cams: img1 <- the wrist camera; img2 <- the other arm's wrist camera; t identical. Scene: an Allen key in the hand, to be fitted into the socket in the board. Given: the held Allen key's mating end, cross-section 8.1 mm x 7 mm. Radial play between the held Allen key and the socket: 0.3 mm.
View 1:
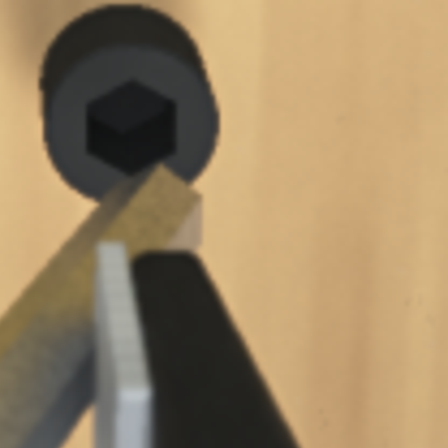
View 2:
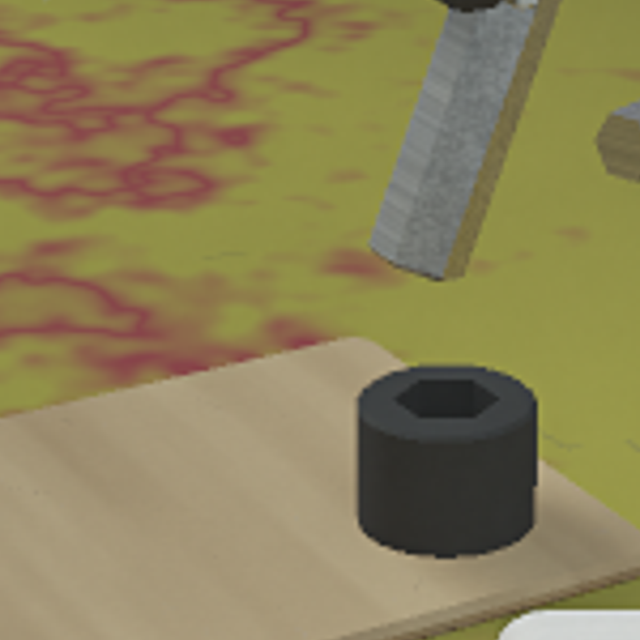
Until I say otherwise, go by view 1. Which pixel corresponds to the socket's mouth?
(131, 128)
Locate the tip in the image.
(160, 211)
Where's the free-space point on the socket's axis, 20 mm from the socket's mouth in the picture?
(152, 230)
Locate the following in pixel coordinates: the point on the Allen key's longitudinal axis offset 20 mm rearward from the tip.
(76, 319)
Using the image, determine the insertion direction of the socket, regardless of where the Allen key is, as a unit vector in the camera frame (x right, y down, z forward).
[-0.03, -0.23, 0.97]
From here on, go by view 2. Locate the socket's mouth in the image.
(446, 398)
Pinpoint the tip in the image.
(414, 266)
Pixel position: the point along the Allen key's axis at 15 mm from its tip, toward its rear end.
(476, 88)
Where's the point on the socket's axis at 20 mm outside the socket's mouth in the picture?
(446, 165)
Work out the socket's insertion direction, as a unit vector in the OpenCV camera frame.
[0.01, 0.88, 0.47]
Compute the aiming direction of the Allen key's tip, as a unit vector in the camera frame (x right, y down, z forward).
[-0.32, 0.90, 0.29]
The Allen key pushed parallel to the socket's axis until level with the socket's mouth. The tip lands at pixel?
(414, 391)
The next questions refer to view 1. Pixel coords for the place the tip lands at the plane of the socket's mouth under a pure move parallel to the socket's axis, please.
(148, 156)
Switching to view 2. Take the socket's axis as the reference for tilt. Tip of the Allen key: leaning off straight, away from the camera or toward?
Toward
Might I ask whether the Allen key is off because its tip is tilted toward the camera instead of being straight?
Yes
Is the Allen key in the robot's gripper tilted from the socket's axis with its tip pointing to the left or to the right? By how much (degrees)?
19.2° left
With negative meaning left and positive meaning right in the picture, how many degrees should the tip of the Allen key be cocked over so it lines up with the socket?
19.2°
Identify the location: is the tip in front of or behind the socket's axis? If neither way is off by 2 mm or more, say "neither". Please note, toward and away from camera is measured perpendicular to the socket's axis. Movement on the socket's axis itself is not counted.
neither
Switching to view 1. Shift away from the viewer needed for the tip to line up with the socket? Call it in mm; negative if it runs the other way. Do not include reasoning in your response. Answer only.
-2.8
